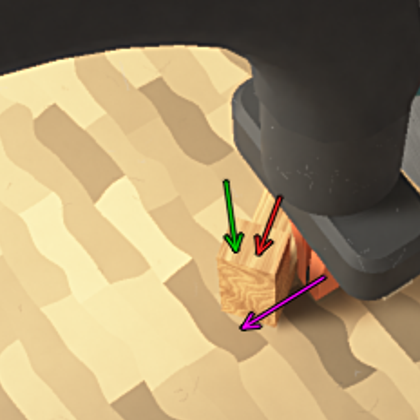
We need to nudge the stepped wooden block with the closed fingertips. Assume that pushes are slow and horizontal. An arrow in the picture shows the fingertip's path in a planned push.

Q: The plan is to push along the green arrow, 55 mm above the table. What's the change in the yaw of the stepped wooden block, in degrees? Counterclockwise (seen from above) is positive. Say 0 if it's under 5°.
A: 31

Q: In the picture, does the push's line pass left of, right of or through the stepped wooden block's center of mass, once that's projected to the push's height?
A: Left of it

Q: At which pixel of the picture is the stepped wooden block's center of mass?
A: (264, 257)
